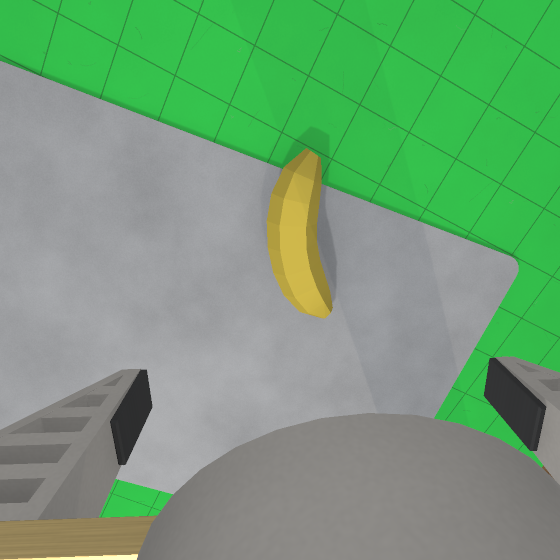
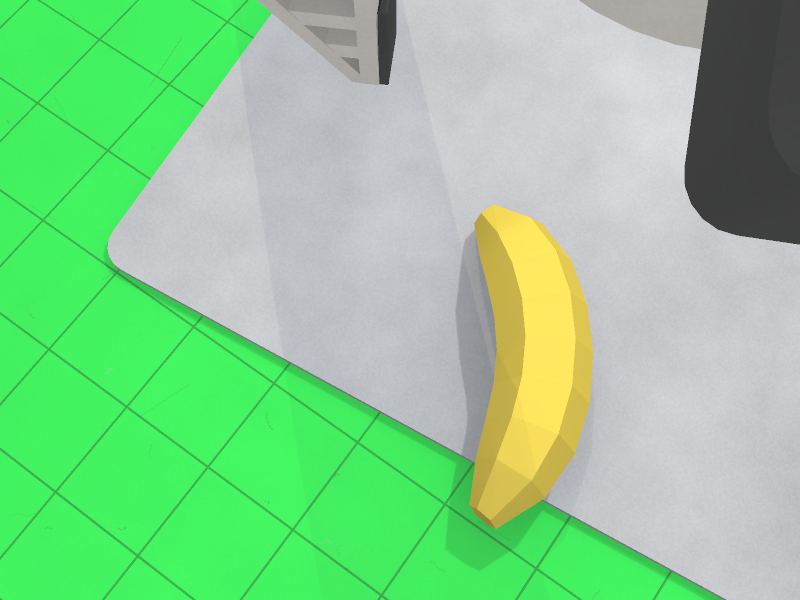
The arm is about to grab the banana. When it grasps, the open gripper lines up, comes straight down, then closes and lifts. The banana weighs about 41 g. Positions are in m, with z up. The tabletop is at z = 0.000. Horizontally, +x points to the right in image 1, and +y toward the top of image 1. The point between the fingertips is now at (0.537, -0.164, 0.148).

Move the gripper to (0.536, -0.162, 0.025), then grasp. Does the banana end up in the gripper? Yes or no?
No

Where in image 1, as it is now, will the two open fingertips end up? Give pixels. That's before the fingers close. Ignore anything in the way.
(211, 259) and (373, 253)
